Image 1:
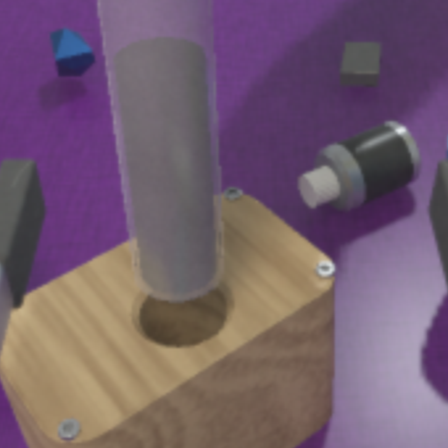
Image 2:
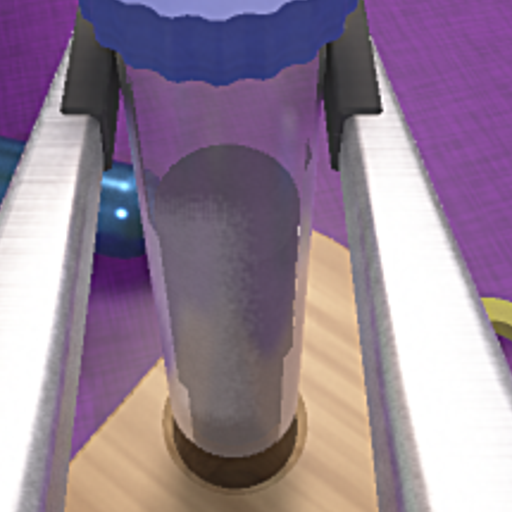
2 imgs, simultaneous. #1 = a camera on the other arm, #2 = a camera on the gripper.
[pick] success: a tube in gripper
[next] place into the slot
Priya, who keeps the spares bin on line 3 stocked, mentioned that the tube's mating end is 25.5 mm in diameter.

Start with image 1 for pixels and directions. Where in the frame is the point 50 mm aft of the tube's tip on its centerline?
(165, 121)
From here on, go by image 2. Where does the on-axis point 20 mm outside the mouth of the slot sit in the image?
(236, 372)
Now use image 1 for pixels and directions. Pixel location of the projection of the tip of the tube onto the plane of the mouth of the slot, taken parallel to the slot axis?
(184, 304)
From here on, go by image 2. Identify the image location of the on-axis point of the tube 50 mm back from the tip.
(229, 264)
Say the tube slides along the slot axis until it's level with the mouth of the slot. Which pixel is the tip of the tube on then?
(233, 424)
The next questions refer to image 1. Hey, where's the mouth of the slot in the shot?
(182, 307)
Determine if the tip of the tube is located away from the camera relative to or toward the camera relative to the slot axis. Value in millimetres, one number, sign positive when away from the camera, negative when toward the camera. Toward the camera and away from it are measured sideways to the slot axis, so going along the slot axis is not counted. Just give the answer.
0.7
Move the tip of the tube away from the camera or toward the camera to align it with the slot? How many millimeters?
Toward, 0.7 mm
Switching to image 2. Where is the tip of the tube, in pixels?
(234, 393)
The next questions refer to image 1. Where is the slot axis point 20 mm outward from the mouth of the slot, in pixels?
(174, 258)
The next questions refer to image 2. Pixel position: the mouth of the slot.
(235, 420)
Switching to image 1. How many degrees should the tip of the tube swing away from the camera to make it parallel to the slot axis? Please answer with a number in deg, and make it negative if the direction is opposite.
3
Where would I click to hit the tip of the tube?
(179, 272)
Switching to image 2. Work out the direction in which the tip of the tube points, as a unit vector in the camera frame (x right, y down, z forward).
[0.03, 0.69, 0.72]
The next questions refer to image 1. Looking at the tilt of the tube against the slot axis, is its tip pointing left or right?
Left
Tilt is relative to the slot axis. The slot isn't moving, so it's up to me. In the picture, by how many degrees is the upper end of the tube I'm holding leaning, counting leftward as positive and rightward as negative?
-3°
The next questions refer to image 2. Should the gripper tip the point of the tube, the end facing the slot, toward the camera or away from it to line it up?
Toward the camera
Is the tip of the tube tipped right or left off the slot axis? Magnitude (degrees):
Right, 1 deg
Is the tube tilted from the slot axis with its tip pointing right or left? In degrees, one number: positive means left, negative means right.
-1
